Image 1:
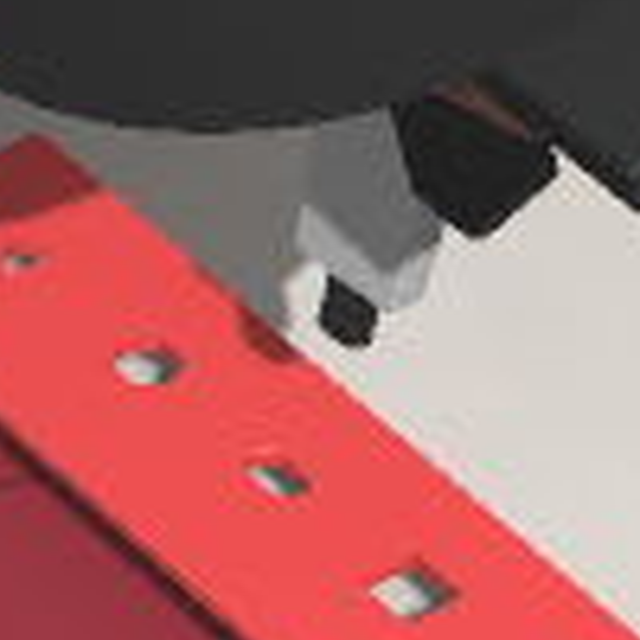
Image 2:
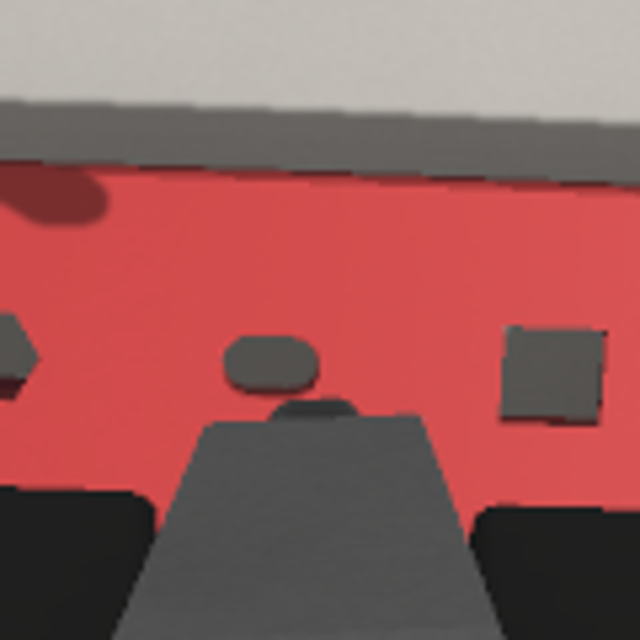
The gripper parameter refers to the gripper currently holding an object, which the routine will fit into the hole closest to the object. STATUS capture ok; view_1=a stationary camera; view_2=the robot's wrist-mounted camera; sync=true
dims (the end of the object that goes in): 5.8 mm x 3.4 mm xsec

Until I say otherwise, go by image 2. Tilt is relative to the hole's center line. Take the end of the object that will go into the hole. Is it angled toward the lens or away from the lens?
Away from the lens

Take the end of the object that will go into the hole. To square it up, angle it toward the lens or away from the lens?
Toward the lens

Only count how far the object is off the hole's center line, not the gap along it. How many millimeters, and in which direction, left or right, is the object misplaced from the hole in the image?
3.2 mm, right

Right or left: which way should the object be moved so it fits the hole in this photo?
left

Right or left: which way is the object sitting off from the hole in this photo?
right

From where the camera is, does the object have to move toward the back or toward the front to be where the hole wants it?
back

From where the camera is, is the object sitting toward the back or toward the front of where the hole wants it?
front

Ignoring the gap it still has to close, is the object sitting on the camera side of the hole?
Yes
